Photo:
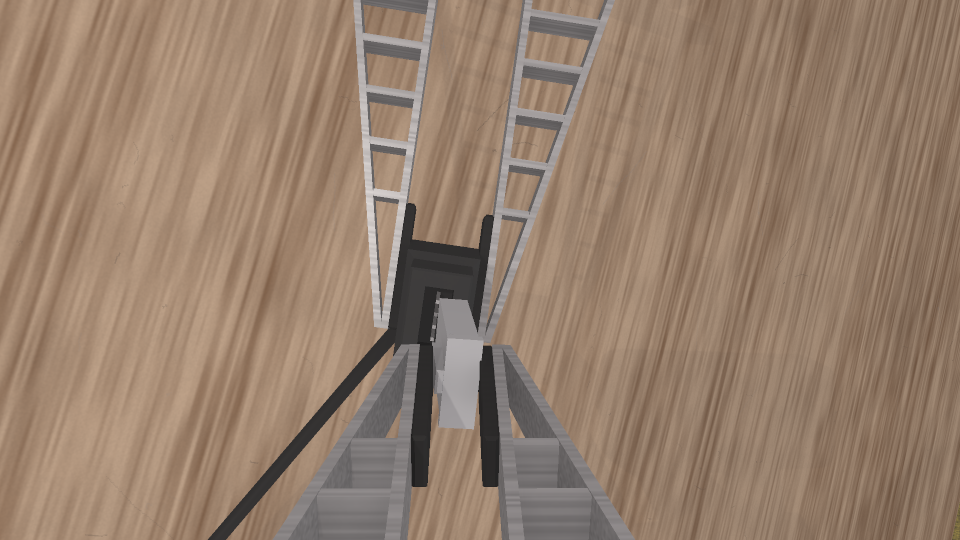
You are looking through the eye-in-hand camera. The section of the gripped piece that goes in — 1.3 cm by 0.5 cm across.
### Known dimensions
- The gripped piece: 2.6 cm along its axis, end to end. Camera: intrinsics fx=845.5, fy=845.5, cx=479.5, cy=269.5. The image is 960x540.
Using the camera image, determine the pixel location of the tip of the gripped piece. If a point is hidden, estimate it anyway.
x=449, y=333
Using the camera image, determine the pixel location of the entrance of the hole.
x=434, y=322
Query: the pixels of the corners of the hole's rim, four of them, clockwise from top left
x=425, y=286, x=454, y=290, x=443, y=358, x=415, y=354
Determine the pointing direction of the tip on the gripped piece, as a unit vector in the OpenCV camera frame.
[-0.10, -0.24, 0.97]
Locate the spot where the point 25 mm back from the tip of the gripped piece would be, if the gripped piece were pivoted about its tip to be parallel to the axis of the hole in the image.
x=448, y=371
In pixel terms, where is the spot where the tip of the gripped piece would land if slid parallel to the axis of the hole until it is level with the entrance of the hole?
x=450, y=322
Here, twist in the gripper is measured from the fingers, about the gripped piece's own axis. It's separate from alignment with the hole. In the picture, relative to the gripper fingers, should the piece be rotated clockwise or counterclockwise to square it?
It should be rotated counterclockwise.
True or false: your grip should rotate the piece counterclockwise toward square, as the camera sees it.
True
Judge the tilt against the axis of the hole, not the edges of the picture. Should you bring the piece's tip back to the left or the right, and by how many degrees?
The right, 4.2°
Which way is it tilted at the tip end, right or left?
left
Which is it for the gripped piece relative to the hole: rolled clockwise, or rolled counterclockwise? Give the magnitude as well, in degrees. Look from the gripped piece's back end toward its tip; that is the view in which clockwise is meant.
counterclockwise, 2.9°
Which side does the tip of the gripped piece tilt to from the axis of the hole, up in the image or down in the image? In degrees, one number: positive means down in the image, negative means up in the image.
-4.4
